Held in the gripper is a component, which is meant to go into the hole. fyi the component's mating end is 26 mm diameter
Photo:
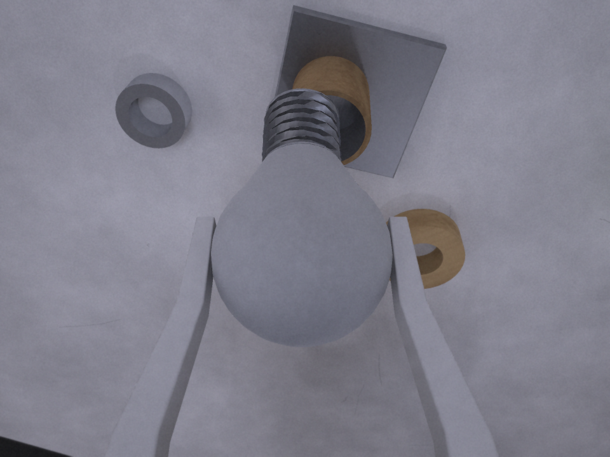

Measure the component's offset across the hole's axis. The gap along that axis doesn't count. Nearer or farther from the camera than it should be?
nearer

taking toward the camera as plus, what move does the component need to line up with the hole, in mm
-6 mm

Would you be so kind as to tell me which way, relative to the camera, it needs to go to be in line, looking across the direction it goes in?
Away from the camera

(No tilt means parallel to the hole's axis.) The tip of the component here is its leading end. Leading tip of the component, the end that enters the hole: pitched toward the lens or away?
Toward the lens

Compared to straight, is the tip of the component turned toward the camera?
Yes

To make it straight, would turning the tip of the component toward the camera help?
No

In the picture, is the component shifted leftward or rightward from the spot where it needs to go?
It's shifted leftward.

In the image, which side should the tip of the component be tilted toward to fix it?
Right

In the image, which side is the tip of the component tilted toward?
Left
